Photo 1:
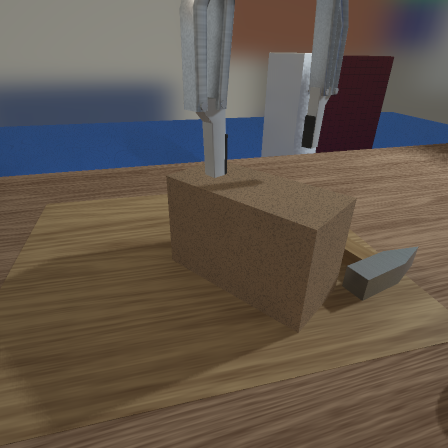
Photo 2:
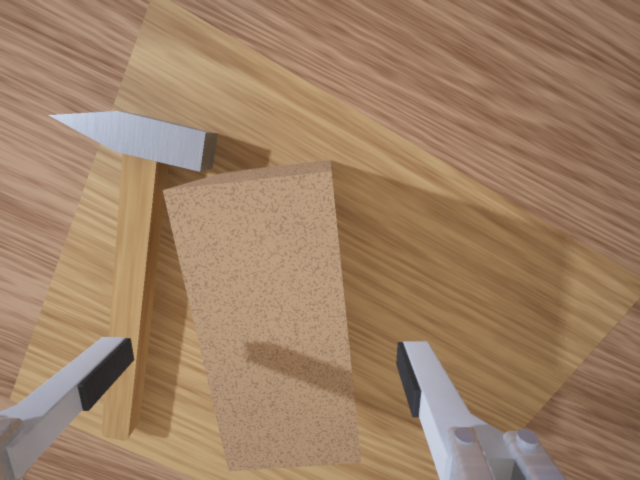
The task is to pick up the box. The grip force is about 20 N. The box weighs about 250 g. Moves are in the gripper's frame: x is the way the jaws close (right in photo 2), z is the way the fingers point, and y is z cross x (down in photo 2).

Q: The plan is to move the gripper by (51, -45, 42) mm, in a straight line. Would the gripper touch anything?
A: Yes

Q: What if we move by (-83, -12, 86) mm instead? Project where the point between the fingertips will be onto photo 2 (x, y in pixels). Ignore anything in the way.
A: (153, 250)
